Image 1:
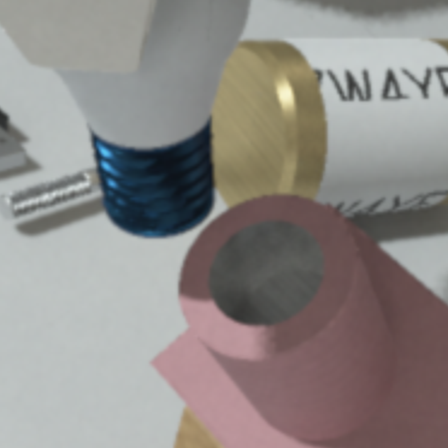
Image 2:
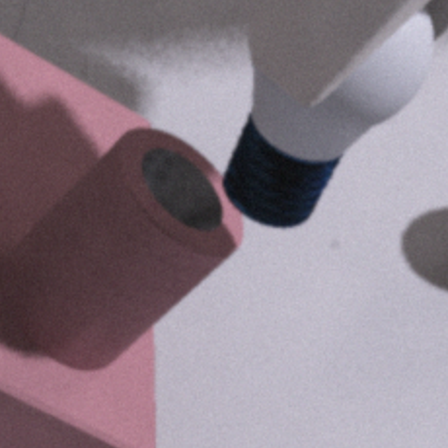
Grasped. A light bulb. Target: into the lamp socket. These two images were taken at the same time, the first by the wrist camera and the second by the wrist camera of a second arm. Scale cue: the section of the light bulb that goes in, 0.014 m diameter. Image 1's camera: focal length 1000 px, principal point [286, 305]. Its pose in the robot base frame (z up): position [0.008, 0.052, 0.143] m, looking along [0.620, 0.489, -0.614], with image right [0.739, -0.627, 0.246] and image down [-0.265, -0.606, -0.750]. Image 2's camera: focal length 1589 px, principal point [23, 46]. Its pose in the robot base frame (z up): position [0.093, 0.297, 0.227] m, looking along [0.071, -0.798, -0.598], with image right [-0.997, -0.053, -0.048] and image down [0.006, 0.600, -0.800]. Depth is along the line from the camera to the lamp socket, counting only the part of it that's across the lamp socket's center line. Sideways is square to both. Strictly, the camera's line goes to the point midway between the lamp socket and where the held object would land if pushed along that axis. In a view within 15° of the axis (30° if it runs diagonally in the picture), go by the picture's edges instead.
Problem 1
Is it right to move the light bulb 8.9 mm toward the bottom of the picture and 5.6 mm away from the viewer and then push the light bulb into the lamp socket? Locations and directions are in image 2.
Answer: No. That move goes the wrong way. Swing the light bulb's tail end 17° toward the bottom of the picture and 13° away from the viewer, pivoting on its leading end. Shift the light bulb 8.9 mm toward the top of the picture and 5.6 mm away from the viewer. Then guide it straight in.
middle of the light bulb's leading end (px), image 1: [160, 202]
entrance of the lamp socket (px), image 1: [265, 272]
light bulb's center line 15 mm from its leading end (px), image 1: [147, 100]
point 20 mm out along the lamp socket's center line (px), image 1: [217, 188]
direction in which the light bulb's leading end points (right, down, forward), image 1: [0.00, 0.67, 0.74]
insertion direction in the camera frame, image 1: [0.25, 0.44, 0.86]
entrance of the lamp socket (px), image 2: [182, 188]
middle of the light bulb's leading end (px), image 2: [266, 194]
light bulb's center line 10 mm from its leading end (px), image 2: [290, 144]
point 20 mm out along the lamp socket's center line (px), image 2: [269, 105]
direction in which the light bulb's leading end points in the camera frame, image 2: [-0.23, 0.74, 0.63]
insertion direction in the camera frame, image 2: [-0.57, 0.64, 0.52]
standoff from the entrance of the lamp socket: 12.9 mm
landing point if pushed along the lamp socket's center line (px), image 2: [210, 247]
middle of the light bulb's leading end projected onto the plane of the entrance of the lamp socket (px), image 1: [195, 253]
